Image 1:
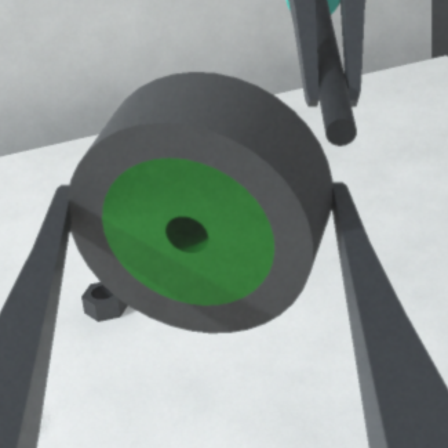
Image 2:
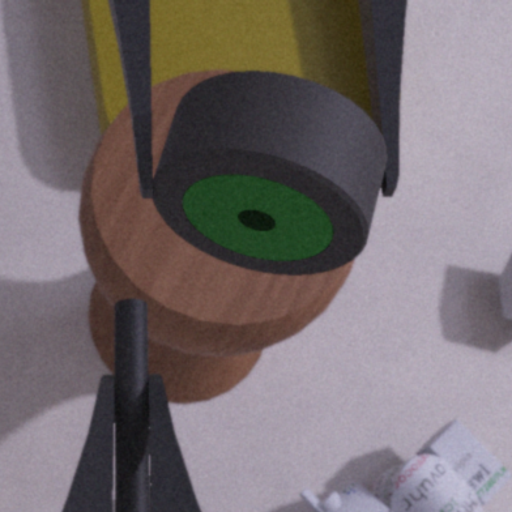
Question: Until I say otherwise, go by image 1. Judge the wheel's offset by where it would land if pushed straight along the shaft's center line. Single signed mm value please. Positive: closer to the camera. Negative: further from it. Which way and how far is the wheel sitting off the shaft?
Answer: 4.4
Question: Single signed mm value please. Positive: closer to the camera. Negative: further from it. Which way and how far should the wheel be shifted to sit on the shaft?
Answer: -4.4
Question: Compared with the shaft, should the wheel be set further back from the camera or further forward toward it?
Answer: Further back
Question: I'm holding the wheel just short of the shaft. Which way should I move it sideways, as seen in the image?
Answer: Right.
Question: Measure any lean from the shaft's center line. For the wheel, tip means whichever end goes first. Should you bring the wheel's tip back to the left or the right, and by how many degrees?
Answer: The left, 17°
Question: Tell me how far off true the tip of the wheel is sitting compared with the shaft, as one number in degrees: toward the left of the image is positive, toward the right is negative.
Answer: -17°
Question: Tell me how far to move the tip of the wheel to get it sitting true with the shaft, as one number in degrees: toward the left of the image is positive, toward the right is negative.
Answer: 17°
